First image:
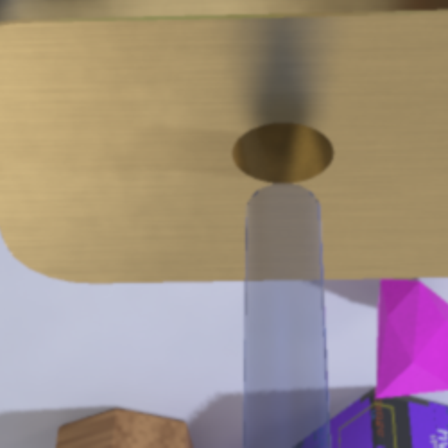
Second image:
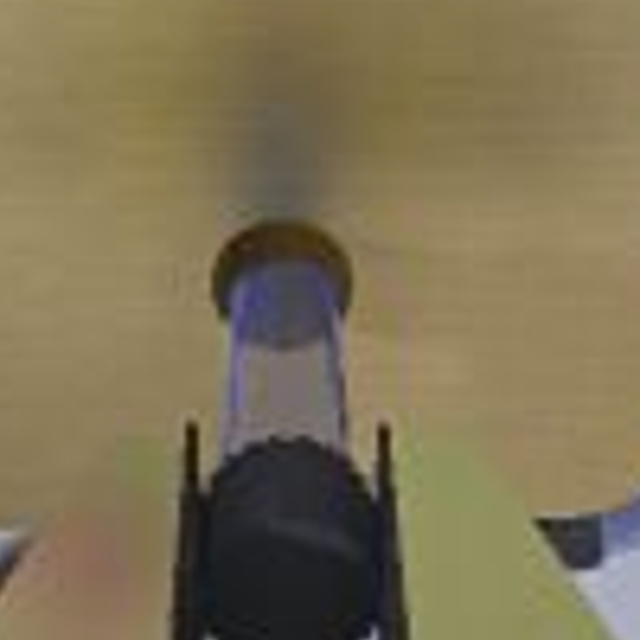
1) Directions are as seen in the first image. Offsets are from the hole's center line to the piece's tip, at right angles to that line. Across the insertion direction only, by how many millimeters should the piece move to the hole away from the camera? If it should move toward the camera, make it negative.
-1 mm
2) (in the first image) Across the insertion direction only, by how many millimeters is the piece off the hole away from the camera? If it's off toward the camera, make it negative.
+1 mm
